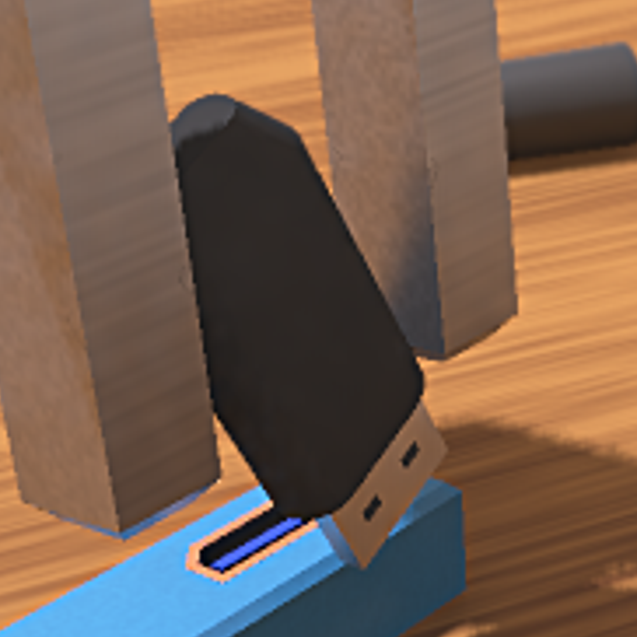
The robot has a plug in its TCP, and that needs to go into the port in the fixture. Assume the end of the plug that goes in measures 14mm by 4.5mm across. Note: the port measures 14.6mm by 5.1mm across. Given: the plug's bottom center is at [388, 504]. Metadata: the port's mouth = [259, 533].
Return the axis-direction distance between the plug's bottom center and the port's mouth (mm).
3.9 mm
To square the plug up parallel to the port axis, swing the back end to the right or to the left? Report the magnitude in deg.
Right, 19°
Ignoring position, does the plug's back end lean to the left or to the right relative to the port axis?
Left
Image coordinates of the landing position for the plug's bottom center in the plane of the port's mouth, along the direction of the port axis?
[391, 542]
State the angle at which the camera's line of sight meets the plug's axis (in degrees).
44°
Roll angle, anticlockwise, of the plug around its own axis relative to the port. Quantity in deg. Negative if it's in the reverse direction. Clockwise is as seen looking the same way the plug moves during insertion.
1
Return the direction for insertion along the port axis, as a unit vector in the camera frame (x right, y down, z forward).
[0.04, 0.88, 0.46]
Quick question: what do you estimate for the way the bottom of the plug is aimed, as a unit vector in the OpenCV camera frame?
[0.32, 0.61, 0.73]
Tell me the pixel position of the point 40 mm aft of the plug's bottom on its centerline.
[199, 182]
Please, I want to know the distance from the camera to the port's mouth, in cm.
17.8 cm
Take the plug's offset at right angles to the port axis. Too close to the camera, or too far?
Too close.
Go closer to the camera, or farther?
Farther.
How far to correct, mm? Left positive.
11.9 mm
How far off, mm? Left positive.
-11.9 mm
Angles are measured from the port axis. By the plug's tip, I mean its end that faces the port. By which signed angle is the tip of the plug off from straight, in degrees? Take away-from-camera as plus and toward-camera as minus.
+20°
